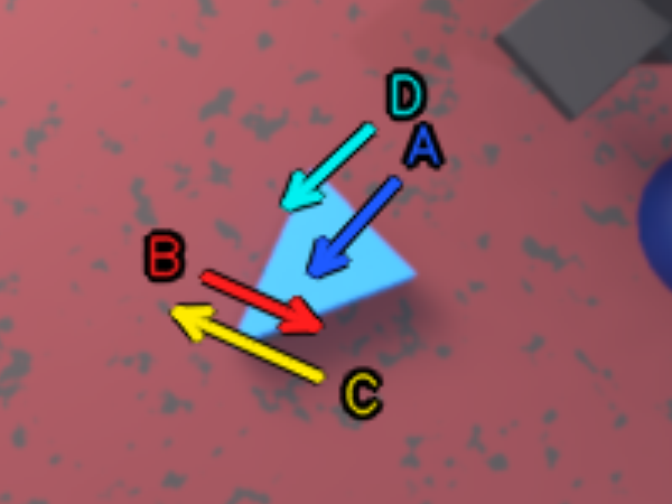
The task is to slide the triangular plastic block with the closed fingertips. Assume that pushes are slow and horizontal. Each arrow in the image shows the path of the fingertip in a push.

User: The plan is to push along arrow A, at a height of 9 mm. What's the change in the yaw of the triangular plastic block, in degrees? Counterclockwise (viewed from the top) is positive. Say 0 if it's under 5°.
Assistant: 0
